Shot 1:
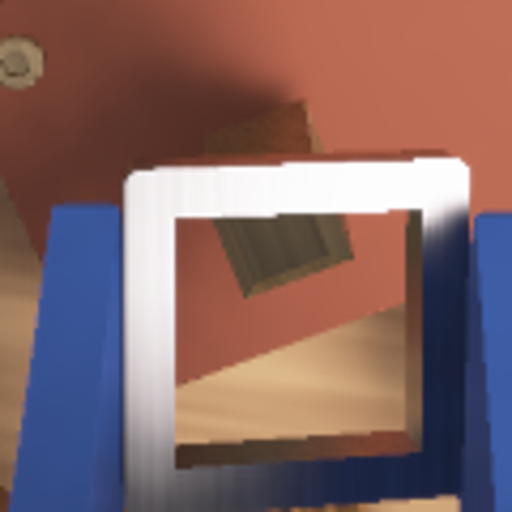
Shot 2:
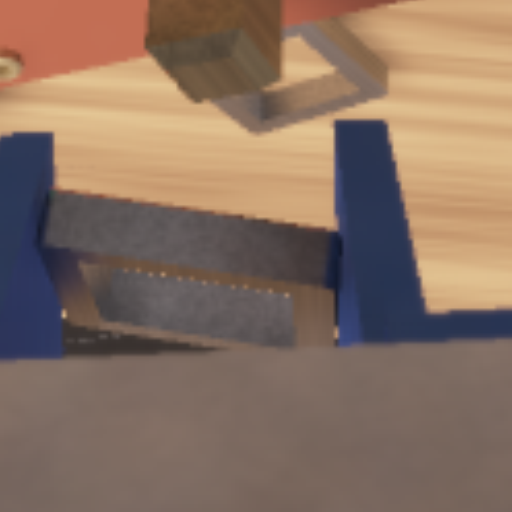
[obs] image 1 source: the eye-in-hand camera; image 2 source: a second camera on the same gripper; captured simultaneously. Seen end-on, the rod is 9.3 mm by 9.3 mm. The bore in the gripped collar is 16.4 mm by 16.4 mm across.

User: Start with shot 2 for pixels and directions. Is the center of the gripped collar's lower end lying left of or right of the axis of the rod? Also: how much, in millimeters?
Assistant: 0.2 mm left

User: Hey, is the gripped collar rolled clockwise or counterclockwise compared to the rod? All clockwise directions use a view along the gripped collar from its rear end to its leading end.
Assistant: clockwise

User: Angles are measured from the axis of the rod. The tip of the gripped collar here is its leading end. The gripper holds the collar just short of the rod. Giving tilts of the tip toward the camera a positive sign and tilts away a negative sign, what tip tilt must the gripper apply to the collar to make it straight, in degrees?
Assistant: -9°

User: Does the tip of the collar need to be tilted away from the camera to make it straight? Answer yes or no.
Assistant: yes

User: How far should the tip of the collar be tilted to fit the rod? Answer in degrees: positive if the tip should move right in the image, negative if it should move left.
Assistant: -8°

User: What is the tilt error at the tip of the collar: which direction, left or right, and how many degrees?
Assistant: Right, 8°

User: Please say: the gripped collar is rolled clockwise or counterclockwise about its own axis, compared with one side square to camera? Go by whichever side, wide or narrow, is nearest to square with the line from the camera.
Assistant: counterclockwise
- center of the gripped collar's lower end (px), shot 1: (288, 319)
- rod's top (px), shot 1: (279, 235)
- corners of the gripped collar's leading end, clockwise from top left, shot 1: (120, 158), (451, 147), (449, 471), (121, 495)
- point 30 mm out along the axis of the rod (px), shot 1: (294, 421)
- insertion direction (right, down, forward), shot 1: [-0.04, -0.19, 0.98]
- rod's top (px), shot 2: (213, 80)
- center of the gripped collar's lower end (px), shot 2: (201, 253)
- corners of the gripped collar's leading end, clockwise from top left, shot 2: (45, 184), (343, 229), (339, 313), (82, 273)
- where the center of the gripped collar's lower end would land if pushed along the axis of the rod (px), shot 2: (210, 80)
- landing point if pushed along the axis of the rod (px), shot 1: (281, 235)

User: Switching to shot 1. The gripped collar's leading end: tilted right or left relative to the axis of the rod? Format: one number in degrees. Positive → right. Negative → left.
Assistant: -9

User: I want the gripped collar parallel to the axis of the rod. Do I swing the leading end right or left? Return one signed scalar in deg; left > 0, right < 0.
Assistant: -9
